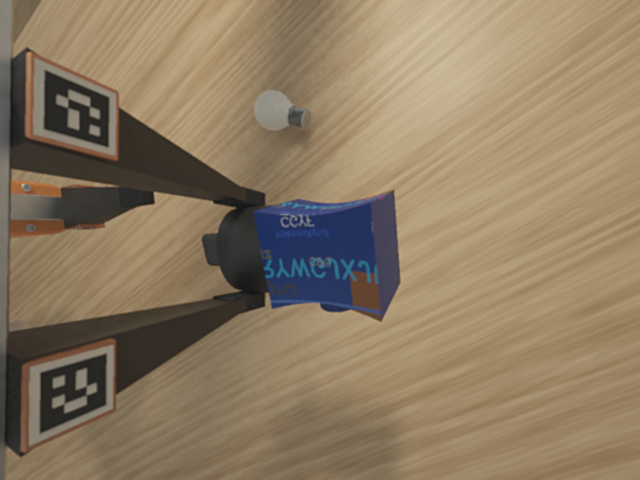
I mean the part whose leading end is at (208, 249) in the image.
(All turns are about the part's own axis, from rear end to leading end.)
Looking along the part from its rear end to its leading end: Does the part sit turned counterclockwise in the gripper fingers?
yes

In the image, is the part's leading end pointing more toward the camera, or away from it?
away
